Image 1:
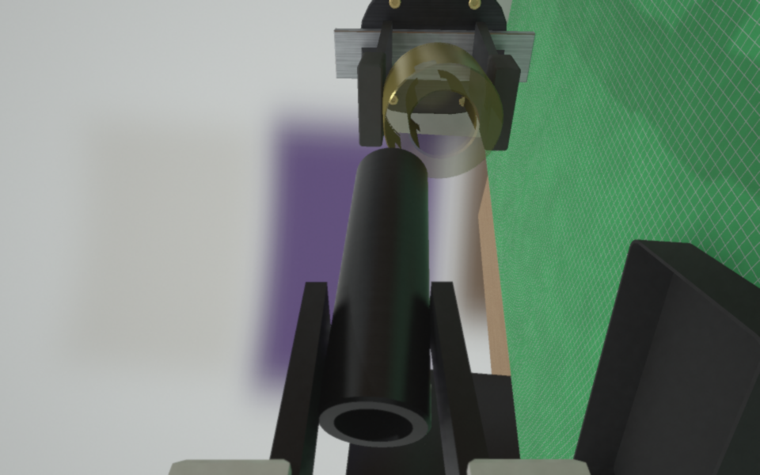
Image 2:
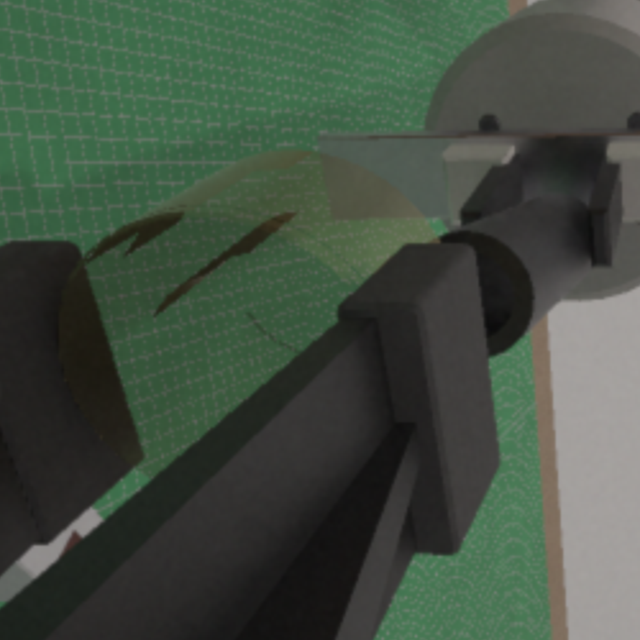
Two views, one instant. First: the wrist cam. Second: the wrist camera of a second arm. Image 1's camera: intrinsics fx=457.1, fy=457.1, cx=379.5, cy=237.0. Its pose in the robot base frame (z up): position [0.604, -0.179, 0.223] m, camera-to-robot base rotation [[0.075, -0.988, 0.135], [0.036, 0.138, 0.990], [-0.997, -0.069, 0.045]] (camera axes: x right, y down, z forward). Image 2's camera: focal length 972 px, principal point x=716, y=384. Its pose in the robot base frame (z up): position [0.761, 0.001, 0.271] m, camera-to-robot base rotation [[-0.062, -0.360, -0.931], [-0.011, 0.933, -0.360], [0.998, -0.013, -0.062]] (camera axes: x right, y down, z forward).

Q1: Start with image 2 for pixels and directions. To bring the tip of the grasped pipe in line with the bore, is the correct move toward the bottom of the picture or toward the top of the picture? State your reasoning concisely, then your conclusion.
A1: Tip at x=469, y=296, bore at x=317, y=284
Gap along the axis ≈ 16.3 mm
Pushed straight in, it lands at x=444, y=342
Its miss has a component of 59.6 px toward the bottom of the picture
Scale that way ≈ 7.36 px/mm
Offset = 59.6 / 7.36 = 8.1 mm
Answer: Up

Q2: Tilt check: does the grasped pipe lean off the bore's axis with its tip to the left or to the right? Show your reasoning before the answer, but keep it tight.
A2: Tip at x=469, y=296
50 mm back along its center line: x=542, y=249
If it were straight, that would be at x=521, y=201
The difference has a component of 17.9 px to the right
At about 5.22 px/mm, that's 17.9 / 5.22 = 3.4 mm
Its tail end leans asin(3.4 / 50) = 4° that way, so its tip points to the left
Answer: Left

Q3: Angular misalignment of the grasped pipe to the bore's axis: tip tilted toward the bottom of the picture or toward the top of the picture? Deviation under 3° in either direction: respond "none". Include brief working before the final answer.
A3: Tip at x=469, y=296
50 mm back along its center line: x=542, y=249
If it were straight, that would be at x=521, y=201
The difference has a component of 46.8 px toward the bottom of the picture
At about 5.05 px/mm, that's 46.8 / 5.05 = 9.3 mm
Its tail end leans asin(9.3 / 50) = 11° that way, so its tip points toward the top of the picture
Answer: Up

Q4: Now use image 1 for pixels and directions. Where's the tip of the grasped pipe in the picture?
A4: x=392, y=177

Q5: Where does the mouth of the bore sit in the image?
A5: x=443, y=125

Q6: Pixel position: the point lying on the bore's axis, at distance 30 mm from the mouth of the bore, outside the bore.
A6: x=458, y=173

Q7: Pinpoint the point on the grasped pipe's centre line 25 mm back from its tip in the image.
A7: x=386, y=246

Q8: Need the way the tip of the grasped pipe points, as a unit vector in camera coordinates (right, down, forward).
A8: [0.07, -0.71, 0.70]

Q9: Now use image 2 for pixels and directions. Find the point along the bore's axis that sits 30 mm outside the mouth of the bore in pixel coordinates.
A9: x=383, y=215

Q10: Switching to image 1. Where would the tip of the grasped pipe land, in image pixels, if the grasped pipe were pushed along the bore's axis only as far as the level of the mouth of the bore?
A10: x=390, y=152

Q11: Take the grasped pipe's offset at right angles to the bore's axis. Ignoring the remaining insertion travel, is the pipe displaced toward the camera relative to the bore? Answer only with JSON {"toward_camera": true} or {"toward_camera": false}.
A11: {"toward_camera": false}

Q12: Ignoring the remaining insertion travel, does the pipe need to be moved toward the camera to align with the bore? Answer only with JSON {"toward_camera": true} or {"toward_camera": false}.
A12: {"toward_camera": true}
